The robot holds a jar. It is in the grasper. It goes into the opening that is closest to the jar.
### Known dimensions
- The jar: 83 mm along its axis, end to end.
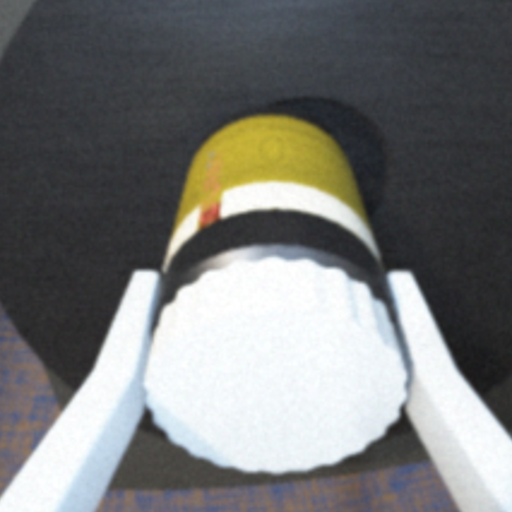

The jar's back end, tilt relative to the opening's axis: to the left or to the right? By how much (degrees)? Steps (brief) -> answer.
Leading end at (270, 176)
50 mm back along its center line: (272, 283)
If it were straight, that would be at (295, 287)
The difference has a component of 20.3 px to the left
At about 4.68 px/mm, that's 20.3 / 4.68 = 4.3 mm
Its back end leans asin(4.3 / 50) = 5° that way, so its leading end points to the right
Answer: left, 5°
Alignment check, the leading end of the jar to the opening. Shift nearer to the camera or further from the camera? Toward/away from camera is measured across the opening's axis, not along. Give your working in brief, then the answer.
Leading end at (270, 176), opening at (302, 187)
Gap along the axis ≈ 2.2 mm
Pushed straight in, it lands at (269, 173)
Its miss has a component of 22.7 px nearer to the camera
Scale that way ≈ 2.9 px/mm
Offset = 22.7 / 2.9 = 7.8 mm
Answer: further
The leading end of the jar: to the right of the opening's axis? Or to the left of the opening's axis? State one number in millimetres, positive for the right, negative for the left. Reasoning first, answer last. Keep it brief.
Leading end at (270, 176), opening at (302, 187)
Gap along the axis ≈ 2.2 mm
Pushed straight in, it lands at (269, 173)
Its miss has a component of 28.0 px to the left
Scale that way ≈ 3.35 px/mm
Offset = 28.0 / 3.35 = 8.4 mm
Answer: -8.4
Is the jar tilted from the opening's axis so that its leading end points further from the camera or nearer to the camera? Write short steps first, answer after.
If it were straight, the jar would be seen about 29° from end-on
It's seen about 27° from end-on
Its back end leans 29 - 27 = 2° nearer to the camera, so its leading end points further from the camera
Answer: further
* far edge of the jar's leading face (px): (286, 235)
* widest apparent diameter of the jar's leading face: 143 px
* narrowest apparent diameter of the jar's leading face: 127 px
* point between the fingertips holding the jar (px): (273, 297)
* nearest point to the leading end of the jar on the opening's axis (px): (303, 191)
